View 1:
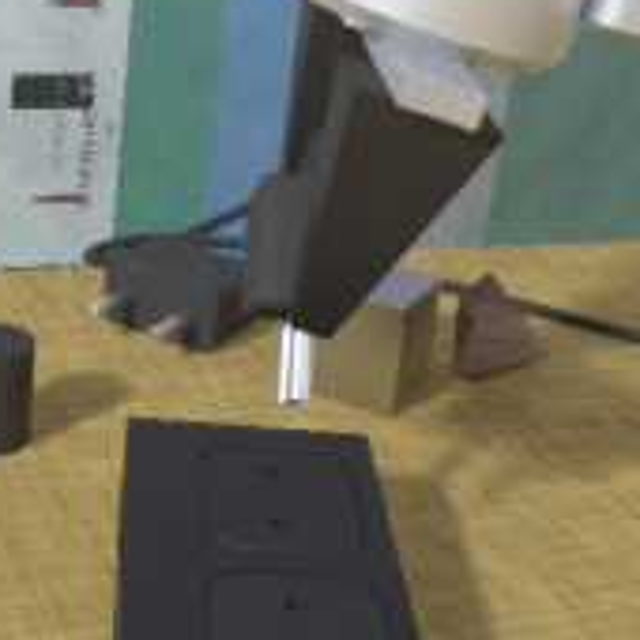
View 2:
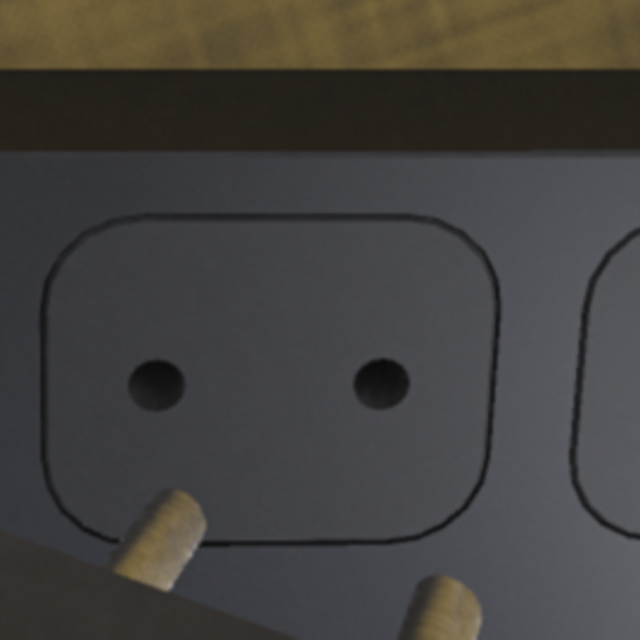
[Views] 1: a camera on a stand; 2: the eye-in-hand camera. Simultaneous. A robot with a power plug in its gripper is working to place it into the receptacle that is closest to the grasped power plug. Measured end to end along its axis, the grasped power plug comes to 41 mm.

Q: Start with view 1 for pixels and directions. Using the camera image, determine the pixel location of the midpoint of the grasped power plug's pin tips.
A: (291, 403)
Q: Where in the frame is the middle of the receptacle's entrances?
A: (279, 496)
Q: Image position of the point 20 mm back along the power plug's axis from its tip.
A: (297, 297)
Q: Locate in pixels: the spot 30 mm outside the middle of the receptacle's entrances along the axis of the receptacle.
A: (297, 355)
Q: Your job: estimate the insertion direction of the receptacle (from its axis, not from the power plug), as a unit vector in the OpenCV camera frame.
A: [-0.09, 0.94, 0.32]
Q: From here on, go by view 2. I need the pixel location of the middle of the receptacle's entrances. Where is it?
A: (269, 385)
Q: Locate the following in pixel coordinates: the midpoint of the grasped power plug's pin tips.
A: (307, 554)
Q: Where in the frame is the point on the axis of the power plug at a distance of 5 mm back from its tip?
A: (282, 604)
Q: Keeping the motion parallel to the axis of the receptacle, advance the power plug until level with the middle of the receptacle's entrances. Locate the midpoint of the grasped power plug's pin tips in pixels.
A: (269, 385)
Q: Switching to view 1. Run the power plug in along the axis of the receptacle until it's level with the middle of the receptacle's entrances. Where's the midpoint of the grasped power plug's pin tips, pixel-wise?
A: (279, 496)
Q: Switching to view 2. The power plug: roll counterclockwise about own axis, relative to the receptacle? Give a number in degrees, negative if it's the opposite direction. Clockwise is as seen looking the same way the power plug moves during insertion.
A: 0
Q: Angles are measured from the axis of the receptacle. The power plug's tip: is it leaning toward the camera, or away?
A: away
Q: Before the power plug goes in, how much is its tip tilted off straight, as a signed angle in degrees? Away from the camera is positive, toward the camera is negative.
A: +7°
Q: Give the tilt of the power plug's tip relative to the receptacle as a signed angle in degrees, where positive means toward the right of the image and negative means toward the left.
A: +27°
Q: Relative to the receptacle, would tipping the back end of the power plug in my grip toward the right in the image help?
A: Yes
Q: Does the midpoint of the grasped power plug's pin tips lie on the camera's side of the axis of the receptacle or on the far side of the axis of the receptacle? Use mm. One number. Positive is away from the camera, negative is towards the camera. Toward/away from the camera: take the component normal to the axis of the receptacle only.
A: 0.1
